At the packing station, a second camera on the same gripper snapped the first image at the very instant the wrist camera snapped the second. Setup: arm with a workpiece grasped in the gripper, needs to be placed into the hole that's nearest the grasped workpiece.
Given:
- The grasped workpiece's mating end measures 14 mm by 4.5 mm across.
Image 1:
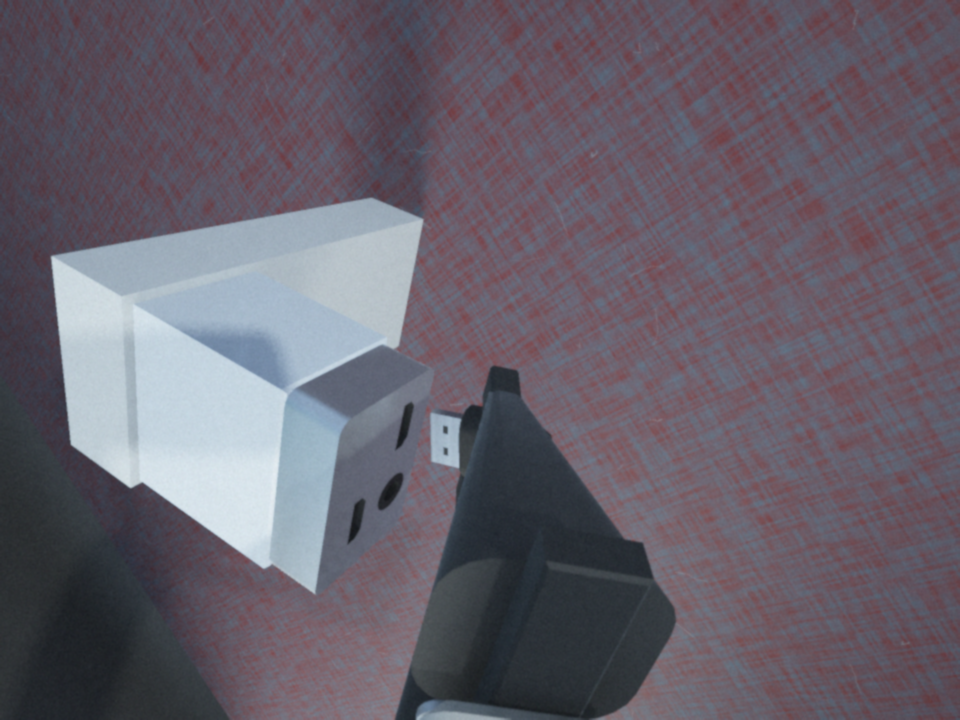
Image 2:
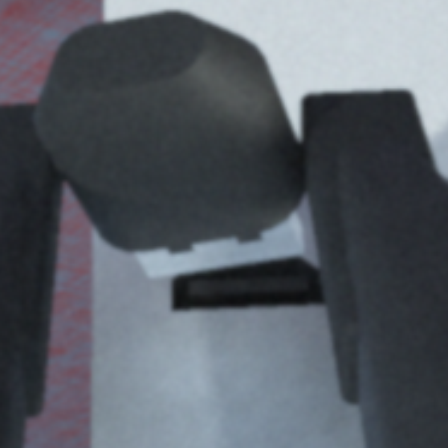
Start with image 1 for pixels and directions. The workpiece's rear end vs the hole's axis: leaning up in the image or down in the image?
Up

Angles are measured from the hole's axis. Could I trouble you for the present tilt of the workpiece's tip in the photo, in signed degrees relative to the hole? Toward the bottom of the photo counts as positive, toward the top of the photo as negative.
+14.9°

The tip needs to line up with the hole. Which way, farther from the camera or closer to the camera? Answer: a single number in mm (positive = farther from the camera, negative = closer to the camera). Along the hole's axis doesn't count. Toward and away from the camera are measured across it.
1

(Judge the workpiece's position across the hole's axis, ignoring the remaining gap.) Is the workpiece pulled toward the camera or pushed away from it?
pulled

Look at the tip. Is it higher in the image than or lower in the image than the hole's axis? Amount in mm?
2 mm higher
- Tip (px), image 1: [434, 433]
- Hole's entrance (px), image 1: [405, 424]
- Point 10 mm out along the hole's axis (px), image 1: [437, 442]
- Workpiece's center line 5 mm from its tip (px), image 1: [452, 437]
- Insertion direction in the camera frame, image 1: [-0.85, -0.41, 0.33]
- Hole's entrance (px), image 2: [248, 282]
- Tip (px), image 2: [225, 244]
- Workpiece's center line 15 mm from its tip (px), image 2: [180, 155]
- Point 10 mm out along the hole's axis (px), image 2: [250, 237]
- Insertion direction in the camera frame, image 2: [0.01, 0.63, 0.77]
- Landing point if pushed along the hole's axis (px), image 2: [225, 282]
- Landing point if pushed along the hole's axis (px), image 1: [406, 418]

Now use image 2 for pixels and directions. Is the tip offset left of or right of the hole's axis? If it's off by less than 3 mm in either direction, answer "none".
none

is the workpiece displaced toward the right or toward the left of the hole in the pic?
toward the left
